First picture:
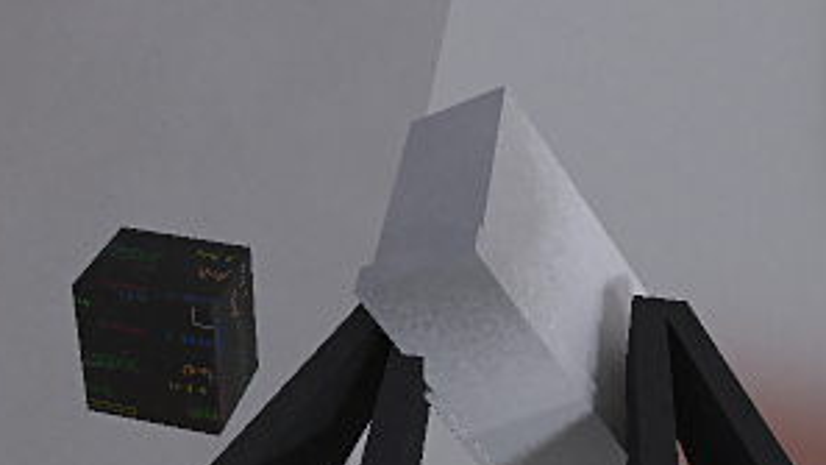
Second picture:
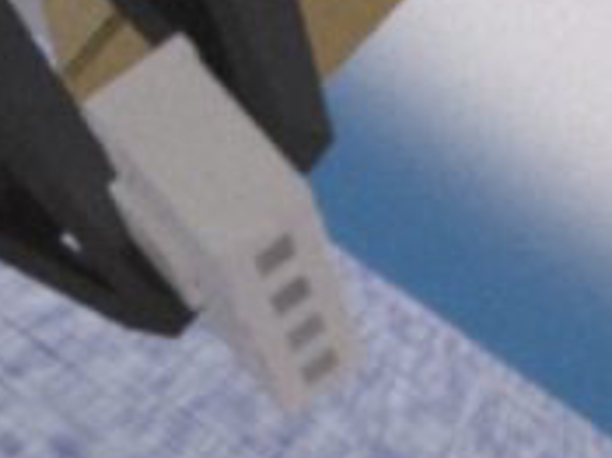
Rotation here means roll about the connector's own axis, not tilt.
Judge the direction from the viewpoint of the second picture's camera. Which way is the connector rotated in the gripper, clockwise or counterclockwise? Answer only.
clockwise
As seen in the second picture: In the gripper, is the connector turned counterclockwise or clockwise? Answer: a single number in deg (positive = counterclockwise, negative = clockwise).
-31.6
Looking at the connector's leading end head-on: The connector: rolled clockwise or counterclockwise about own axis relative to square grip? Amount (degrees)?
clockwise, 31.6°
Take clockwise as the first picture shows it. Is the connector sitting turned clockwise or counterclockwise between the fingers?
counterclockwise
